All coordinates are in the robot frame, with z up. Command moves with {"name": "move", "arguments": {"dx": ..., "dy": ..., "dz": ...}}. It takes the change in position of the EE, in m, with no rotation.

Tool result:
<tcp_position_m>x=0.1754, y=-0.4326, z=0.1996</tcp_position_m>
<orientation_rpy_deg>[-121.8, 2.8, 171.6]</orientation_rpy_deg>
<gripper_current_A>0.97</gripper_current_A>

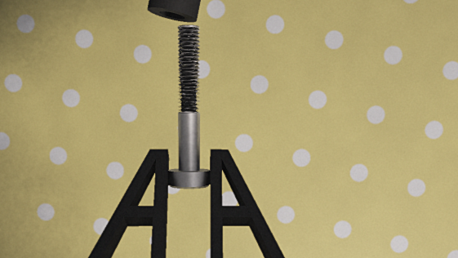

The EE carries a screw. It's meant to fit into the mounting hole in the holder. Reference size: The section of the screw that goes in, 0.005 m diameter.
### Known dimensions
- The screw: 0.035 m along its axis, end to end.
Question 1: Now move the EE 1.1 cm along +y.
{"name": "move", "arguments": {"dx": 0.0000, "dy": 0.0110, "dz": 0.0000}}
